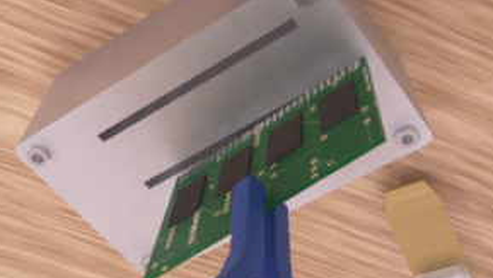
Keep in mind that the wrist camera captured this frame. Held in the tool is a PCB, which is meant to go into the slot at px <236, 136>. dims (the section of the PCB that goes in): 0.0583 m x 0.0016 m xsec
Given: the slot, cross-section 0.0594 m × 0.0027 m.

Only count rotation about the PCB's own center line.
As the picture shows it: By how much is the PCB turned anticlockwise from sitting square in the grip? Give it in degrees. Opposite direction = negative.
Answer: -5

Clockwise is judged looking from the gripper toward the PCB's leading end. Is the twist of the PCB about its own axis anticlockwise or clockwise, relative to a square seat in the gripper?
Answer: clockwise
